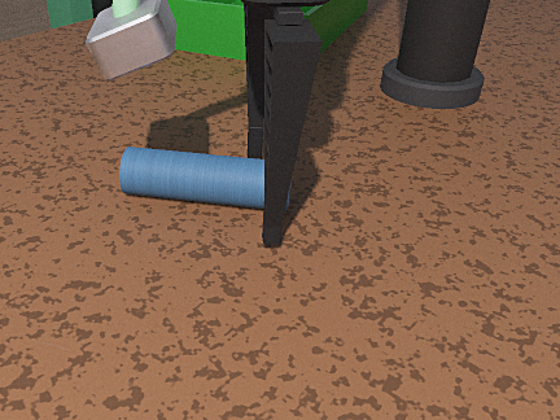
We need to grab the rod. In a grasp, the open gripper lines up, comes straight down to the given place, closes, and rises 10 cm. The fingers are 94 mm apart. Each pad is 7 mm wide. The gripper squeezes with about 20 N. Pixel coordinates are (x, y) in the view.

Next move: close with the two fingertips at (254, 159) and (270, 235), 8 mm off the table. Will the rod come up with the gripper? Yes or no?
Yes
